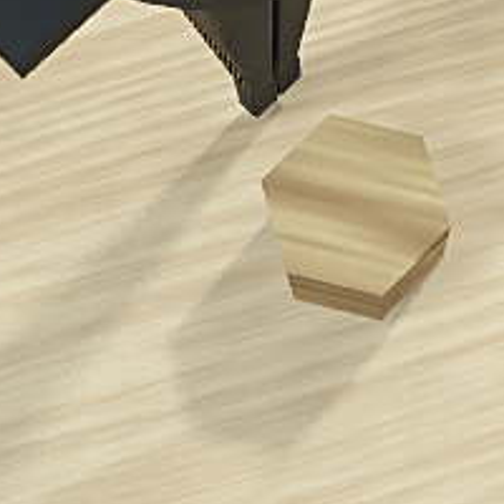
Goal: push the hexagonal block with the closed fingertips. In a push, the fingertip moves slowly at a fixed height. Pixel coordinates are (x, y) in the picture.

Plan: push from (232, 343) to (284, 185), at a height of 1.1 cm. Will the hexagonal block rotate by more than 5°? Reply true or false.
true
